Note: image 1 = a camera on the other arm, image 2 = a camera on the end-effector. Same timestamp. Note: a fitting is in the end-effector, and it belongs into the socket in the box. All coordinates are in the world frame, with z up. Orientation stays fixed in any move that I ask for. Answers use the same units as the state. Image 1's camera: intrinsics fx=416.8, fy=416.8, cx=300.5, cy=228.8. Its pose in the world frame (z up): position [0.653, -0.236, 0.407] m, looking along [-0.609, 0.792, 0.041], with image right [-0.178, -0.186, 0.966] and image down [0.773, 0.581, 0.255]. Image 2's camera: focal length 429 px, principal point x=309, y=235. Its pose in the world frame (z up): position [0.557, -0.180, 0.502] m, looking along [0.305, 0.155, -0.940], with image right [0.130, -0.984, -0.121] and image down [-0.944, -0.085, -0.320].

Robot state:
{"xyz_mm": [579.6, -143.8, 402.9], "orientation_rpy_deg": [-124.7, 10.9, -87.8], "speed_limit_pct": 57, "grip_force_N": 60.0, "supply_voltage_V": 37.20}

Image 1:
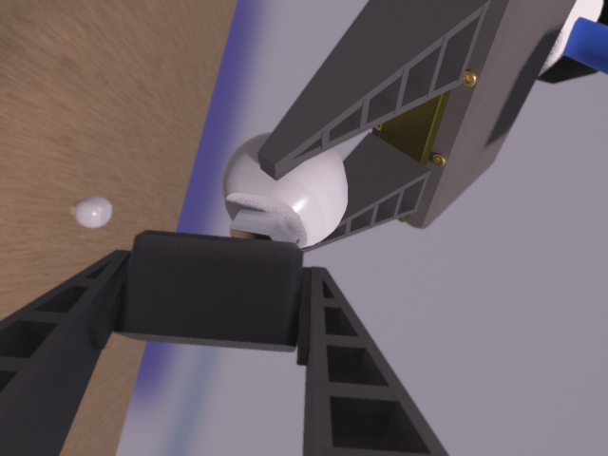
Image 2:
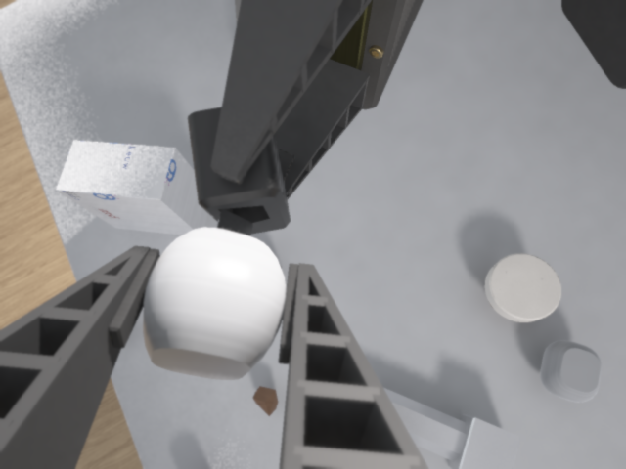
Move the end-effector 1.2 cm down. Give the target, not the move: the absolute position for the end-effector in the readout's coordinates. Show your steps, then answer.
Now at [579.6, -143.8, 402.9]
Move by [0.0, 0.0, -12.0]
x: 579.6 + 0.0 = 579.6
y: -143.8 + 0.0 = -143.8
z: 402.9 - 12.0 = 390.9
Final answer: [579.6, -143.8, 390.9]

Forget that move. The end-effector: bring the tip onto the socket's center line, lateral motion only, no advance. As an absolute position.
[581.0, -147.5, 400.7]
